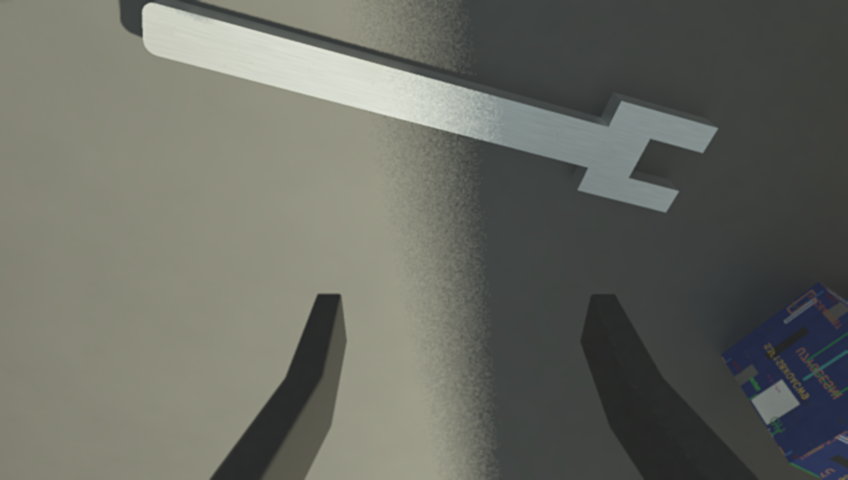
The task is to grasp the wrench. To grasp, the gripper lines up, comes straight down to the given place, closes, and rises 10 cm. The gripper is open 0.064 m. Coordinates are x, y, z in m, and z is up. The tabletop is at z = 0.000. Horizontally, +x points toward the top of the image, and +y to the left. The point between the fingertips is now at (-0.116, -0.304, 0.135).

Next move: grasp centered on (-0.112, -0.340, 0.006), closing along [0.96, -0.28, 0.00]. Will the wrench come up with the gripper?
Yes

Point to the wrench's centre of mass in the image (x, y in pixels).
(462, 107)
